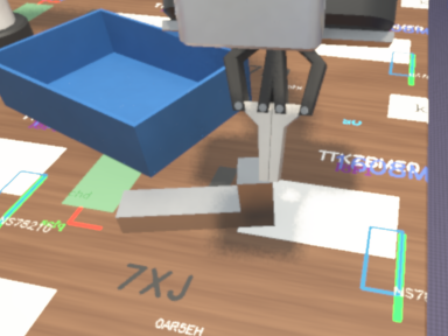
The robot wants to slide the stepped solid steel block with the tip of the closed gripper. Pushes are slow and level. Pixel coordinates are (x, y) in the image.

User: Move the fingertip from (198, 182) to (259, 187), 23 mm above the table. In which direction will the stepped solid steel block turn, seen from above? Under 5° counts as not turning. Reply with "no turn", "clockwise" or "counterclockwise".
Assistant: clockwise
